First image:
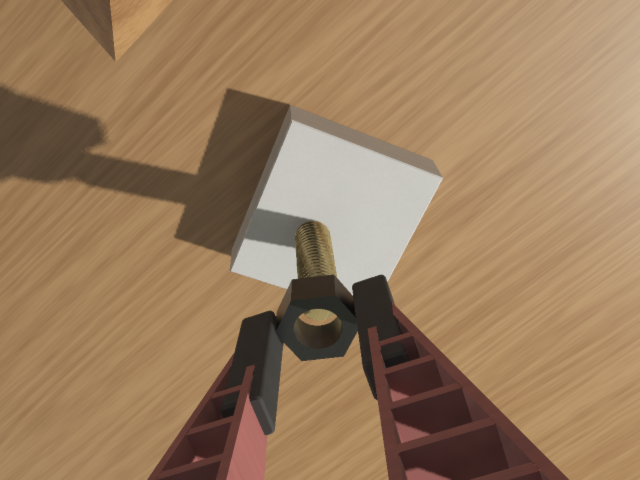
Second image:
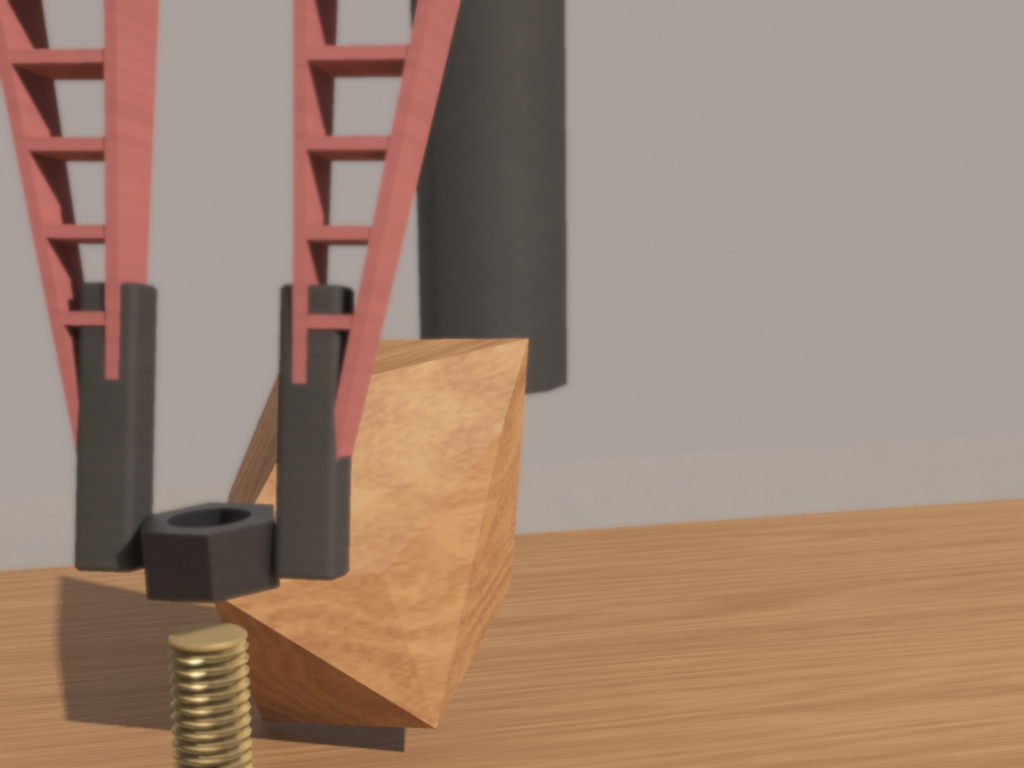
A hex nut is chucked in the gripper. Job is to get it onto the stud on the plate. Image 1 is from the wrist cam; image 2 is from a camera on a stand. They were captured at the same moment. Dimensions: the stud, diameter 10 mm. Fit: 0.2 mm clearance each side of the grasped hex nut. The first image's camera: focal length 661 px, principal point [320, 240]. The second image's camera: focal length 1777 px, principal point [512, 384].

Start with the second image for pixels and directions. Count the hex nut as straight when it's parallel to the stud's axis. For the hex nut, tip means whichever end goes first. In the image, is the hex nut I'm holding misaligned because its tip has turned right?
Yes

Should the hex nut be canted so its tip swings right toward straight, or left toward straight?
Left

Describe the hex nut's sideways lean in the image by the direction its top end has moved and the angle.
Left, 2.5°

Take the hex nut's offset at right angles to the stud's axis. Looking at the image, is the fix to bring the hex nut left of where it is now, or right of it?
The fix is to bring it left.

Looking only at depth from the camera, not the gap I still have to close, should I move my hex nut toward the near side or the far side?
Toward the near side.
